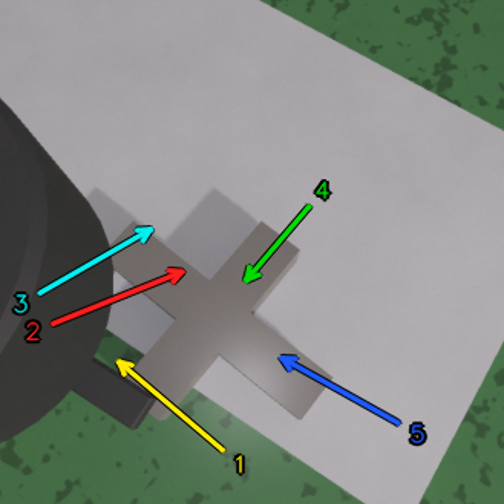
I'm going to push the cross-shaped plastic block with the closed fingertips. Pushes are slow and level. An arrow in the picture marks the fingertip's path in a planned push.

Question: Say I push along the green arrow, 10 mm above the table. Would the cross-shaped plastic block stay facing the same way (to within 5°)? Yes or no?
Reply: Yes
